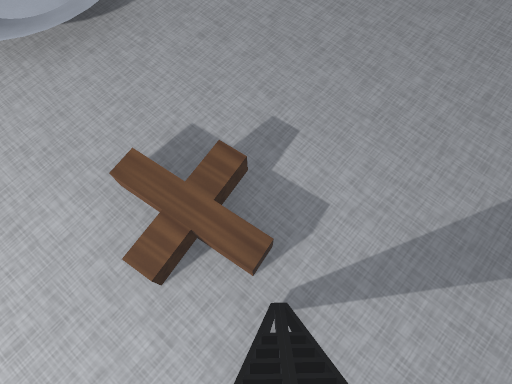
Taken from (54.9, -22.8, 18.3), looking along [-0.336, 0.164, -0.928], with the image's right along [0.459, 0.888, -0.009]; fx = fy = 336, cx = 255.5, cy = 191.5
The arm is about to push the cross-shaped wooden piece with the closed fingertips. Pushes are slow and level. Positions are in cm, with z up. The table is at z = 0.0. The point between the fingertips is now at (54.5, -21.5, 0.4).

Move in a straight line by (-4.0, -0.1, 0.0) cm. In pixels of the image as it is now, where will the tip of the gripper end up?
(241, 240)

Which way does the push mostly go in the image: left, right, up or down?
up

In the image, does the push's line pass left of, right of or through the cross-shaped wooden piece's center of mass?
Right of it

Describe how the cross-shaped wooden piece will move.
It slides, and turns counterclockwise by about 10° (seen from above).

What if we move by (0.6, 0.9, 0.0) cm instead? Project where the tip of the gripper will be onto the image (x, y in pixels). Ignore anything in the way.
(300, 312)

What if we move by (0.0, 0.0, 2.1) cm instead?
(281, 306)

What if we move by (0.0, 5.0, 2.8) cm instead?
(379, 251)

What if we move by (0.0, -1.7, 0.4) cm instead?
(247, 325)

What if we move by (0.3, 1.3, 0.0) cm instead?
(305, 301)
